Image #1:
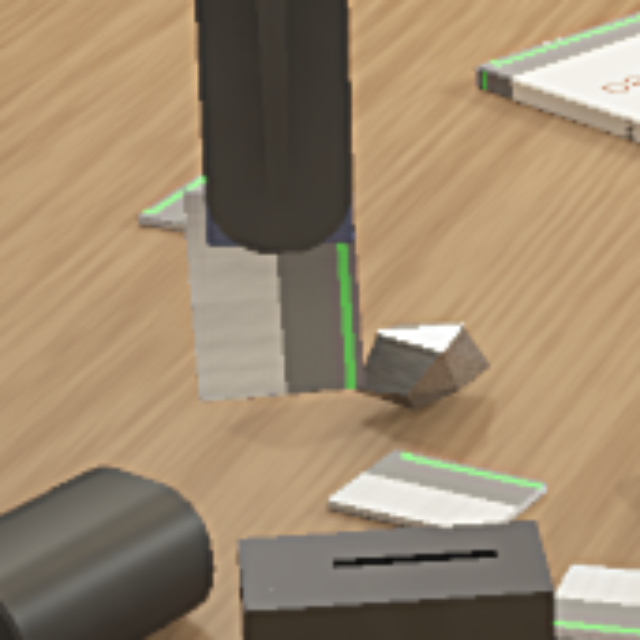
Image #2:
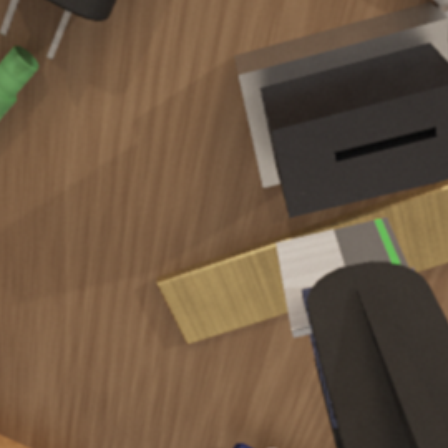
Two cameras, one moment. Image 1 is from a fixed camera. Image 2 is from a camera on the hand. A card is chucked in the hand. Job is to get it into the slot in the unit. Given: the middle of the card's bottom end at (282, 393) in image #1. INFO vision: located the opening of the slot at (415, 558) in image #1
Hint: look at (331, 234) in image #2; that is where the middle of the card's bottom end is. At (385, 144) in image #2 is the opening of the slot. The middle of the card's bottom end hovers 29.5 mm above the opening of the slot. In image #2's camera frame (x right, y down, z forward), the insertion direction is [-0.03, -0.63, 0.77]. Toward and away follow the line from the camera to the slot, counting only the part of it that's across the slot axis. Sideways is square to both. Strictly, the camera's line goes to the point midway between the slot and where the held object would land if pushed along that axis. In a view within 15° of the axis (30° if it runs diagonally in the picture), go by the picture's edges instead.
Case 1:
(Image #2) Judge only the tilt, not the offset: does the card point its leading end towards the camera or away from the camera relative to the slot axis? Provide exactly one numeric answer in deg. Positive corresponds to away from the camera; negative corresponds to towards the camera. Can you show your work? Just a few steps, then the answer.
Leading end at (331, 234)
10 mm back along its center line: (338, 257)
If it were straight, that would be at (340, 258)
The difference has a component of 1.5 px towards the camera
At about 4.02 px/mm, that's 1.5 / 4.02 = 0.4 mm
Its rear end leans asin(0.4 / 10) = 2° that way, so its leading end points away from the camera
Answer: 2
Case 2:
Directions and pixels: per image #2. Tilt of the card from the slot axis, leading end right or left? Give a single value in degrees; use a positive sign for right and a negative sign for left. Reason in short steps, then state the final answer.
Leading end at (331, 234)
10 mm back along its center line: (338, 257)
If it were straight, that would be at (340, 258)
The difference has a component of 0.7 px left
At about 4.97 px/mm, that's 0.7 / 4.97 = 0.1 mm
Its rear end leans asin(0.1 / 10) = 1° that way, so its leading end points right
Answer: 1
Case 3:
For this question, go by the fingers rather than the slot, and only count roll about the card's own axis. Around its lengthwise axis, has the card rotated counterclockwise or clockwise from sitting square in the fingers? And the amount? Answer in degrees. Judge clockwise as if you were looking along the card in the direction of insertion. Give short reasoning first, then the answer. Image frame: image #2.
Across its leading end, its midline runs from (277, 246) to (387, 220)
Square in the fingers, that would run from (276, 243) to (387, 224)
So it's rolled about 4° counterclockwise
Answer: Counterclockwise, 4°
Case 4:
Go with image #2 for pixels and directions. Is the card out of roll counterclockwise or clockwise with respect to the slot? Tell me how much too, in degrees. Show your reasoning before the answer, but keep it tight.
Across its leading end, its midline runs from (277, 246) to (387, 220)
Matched to the slot, that would run from (276, 246) to (387, 221)
So it's rolled about 1° counterclockwise
Answer: Counterclockwise, 1°
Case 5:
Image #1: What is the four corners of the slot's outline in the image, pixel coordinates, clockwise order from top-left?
(332, 560), (496, 549), (498, 557), (333, 568)
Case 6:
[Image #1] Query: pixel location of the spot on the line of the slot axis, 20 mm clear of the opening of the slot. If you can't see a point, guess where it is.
(411, 437)
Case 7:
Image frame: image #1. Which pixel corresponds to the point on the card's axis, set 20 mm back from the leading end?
(272, 264)
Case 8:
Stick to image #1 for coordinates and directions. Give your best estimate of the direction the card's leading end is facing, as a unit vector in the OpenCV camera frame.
[0.03, 0.92, 0.40]
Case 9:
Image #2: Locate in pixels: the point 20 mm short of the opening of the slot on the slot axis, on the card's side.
(406, 182)
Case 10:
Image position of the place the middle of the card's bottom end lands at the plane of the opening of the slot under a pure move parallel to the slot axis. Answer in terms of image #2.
(310, 173)
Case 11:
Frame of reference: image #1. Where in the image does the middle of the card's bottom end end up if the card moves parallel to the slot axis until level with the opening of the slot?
(290, 574)
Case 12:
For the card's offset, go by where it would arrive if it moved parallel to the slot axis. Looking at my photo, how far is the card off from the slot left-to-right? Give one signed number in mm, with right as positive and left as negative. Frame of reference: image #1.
-18.6 mm
